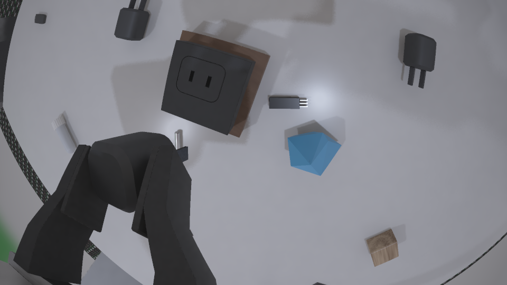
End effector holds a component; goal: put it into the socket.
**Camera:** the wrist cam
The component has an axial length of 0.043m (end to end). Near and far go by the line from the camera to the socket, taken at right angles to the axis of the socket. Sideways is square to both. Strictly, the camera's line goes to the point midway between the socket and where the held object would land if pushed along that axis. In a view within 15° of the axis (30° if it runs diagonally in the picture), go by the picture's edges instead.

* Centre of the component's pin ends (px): [176, 151]
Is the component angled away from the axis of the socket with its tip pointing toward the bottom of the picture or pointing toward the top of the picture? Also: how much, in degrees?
15° down
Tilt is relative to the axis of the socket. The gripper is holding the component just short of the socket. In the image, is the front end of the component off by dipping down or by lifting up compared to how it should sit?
down
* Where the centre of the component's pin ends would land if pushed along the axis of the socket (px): [207, 120]
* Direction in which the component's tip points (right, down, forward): [0.25, -0.18, 0.95]
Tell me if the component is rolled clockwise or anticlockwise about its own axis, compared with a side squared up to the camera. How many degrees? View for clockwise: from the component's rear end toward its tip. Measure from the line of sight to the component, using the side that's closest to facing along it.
24° clockwise
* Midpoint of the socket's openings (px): [199, 79]
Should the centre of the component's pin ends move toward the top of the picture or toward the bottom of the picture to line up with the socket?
Up
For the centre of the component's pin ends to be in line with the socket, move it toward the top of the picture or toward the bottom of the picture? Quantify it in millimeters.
27.3 mm up
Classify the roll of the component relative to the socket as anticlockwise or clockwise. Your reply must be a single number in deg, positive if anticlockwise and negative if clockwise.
19
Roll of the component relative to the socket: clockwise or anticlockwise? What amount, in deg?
19° anticlockwise
